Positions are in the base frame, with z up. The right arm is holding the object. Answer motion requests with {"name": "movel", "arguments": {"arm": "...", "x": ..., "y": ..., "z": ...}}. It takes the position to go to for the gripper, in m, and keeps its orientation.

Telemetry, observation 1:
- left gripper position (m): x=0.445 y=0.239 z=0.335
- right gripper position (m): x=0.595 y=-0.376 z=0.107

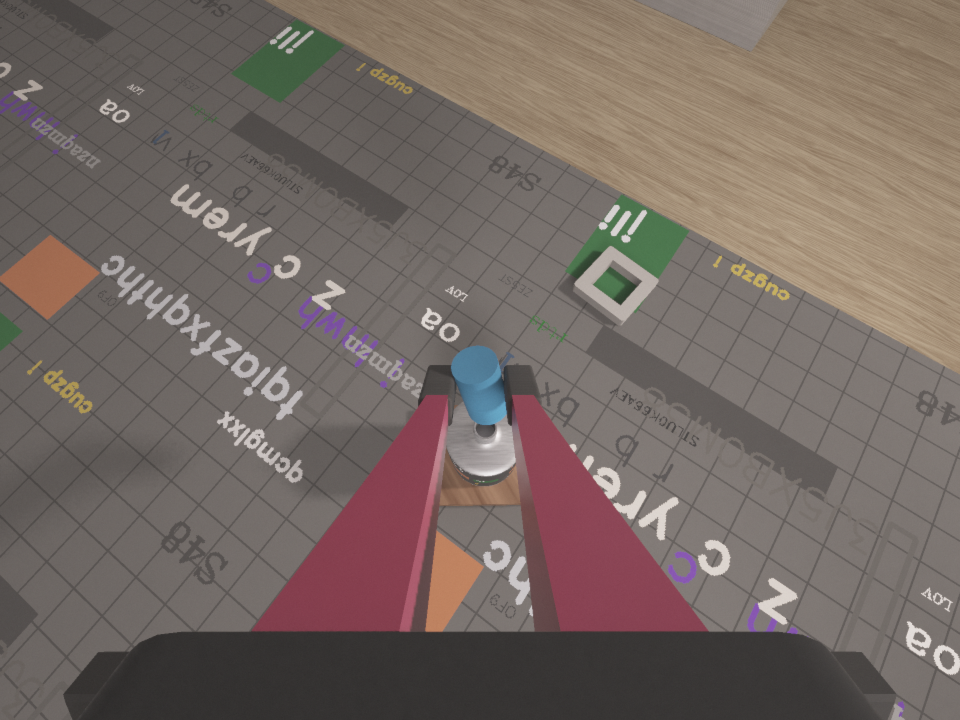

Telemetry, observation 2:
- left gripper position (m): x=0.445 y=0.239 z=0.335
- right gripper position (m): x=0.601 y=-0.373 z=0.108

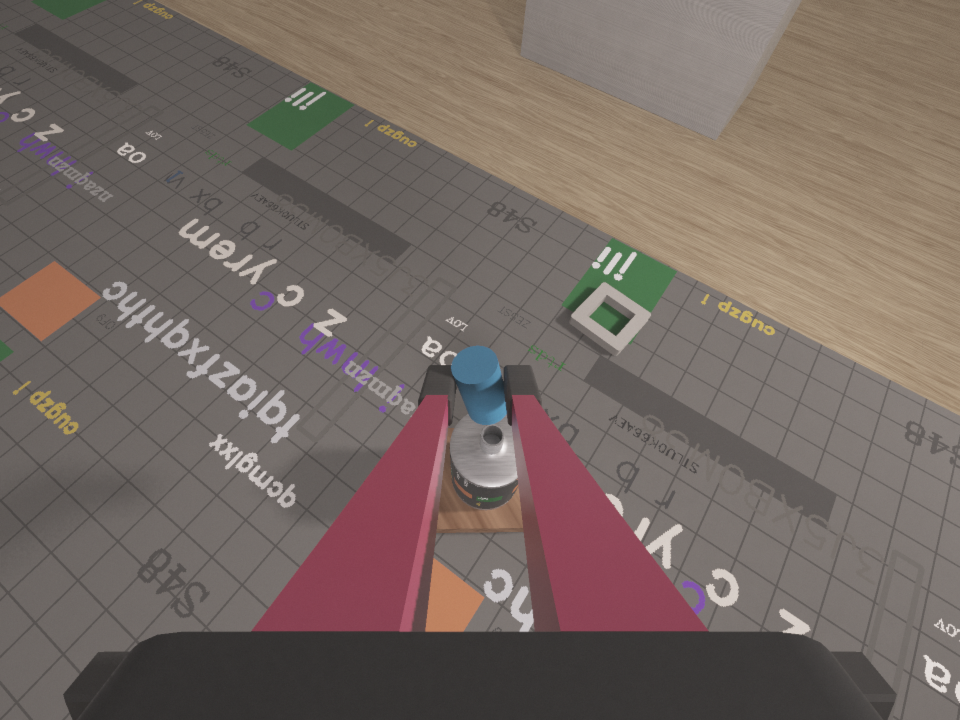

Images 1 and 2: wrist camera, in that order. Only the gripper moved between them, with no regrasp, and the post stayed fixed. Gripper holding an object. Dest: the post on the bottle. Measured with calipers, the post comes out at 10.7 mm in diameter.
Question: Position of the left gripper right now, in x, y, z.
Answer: x=0.445 y=0.239 z=0.335
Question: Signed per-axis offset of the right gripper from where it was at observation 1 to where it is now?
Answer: x=0.006 y=0.003 z=0.001
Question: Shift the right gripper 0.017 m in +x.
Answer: {"name": "movel", "arguments": {"arm": "right", "x": 0.618, "y": -0.373, "z": 0.108}}
